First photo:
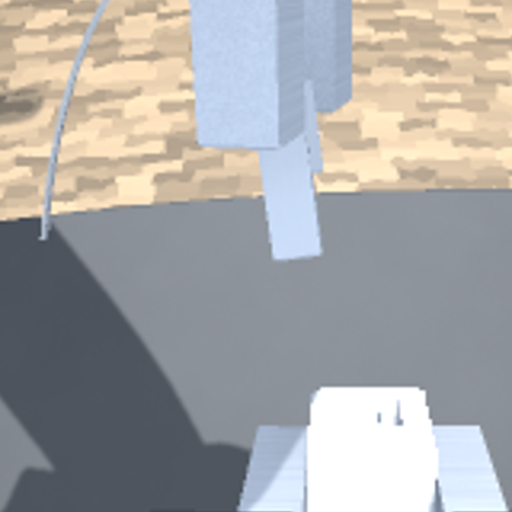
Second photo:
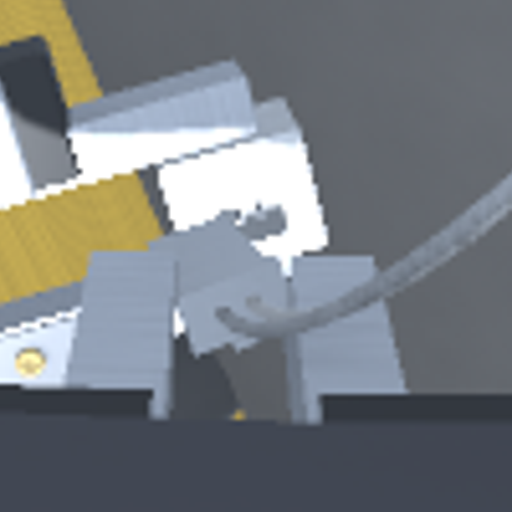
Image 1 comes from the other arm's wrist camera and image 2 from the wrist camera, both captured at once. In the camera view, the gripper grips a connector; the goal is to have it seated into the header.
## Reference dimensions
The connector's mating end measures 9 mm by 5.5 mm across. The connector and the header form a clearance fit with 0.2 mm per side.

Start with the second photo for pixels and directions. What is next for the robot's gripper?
Tilt the connector's rear end 9 deg to the left and 7 deg away from the viewer, pivoting on its leading end. Shift the connector 8 mm to the right and 10 mm away from the viewer. Then slide it straight in.
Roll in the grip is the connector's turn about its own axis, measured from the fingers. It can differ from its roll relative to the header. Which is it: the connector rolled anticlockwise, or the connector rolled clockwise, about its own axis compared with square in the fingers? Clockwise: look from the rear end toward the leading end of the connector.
Anticlockwise
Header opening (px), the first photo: (380, 409)
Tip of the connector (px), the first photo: (299, 254)
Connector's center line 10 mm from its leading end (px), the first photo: (287, 171)
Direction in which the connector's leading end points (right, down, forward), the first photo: [0.12, 0.93, 0.34]
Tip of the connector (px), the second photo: (192, 250)
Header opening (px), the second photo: (252, 222)
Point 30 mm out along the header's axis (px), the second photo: (289, 330)
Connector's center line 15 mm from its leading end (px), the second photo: (223, 289)
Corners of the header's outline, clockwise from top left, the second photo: (212, 213), (281, 193), (291, 232), (224, 251)
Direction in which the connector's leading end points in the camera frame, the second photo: [-0.22, -0.22, 0.95]
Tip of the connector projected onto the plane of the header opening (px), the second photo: (174, 168)
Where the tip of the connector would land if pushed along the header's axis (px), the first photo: (305, 437)
